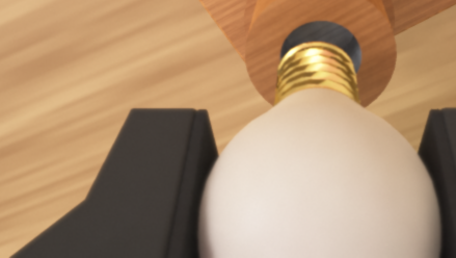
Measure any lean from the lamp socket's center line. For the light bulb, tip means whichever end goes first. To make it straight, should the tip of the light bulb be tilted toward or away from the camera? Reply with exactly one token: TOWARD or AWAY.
AWAY
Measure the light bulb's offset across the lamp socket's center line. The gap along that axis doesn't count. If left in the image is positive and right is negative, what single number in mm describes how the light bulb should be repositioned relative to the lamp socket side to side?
-1 mm
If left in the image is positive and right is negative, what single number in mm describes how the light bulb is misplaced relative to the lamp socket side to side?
+1 mm
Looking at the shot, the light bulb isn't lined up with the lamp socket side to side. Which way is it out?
Left
